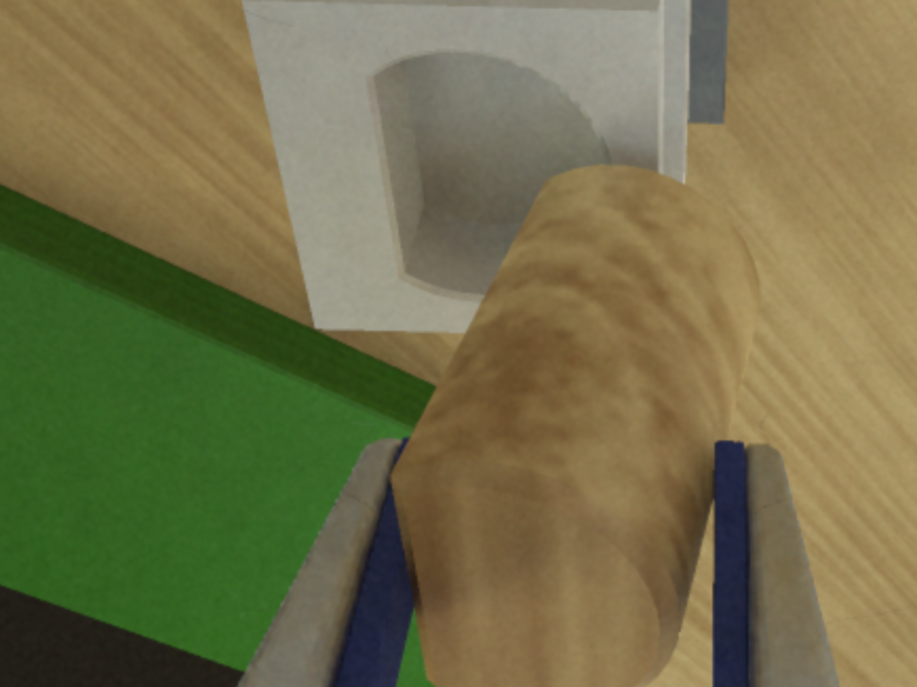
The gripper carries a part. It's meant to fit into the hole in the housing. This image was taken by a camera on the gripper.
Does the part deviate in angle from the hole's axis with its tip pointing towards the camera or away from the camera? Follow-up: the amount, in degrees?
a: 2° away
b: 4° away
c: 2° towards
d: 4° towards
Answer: a

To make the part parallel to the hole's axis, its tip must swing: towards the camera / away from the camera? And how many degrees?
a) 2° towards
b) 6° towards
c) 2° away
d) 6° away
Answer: a

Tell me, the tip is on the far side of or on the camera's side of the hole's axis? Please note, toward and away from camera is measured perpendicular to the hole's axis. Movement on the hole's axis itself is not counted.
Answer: far side

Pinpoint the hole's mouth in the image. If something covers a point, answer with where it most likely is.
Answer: (470,185)

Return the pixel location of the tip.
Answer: (629,280)

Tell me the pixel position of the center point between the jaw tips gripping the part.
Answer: (575,463)

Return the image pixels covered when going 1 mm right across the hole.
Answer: 11.5

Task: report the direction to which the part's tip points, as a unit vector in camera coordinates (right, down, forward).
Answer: [0.17, -0.65, 0.74]

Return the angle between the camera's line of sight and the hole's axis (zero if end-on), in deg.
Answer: 34°

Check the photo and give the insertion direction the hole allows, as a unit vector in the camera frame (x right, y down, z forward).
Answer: [0.01, -0.70, 0.71]

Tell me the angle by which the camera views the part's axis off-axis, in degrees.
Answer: 35°

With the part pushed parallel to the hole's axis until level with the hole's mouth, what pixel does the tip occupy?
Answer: (631,257)
